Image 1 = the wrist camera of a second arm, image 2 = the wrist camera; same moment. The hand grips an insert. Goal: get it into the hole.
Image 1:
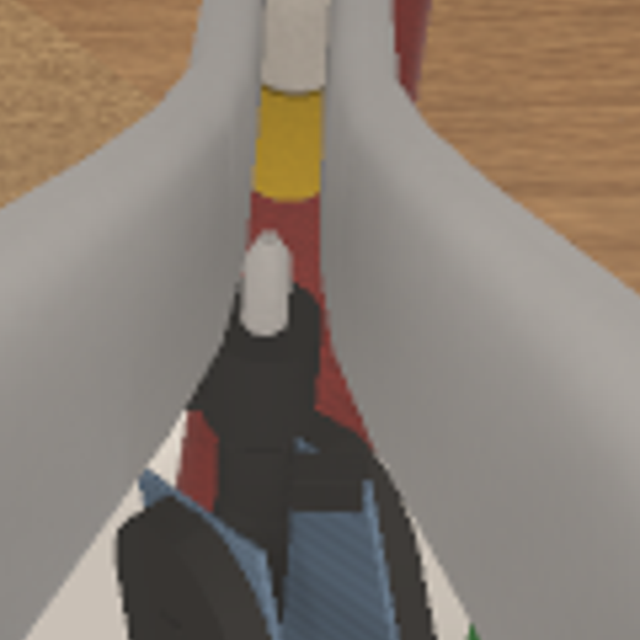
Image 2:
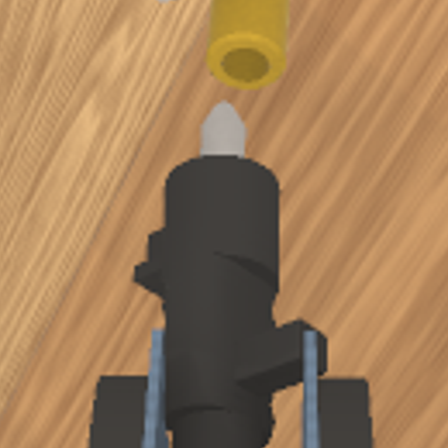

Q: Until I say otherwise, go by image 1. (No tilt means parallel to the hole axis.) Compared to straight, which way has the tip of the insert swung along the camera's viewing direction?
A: Toward the camera
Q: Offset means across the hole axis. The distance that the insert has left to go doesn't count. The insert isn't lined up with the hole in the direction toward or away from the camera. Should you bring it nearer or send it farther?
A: Farther
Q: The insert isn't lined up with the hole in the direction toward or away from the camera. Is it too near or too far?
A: Too near
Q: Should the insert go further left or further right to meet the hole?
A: right
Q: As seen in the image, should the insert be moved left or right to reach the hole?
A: Right
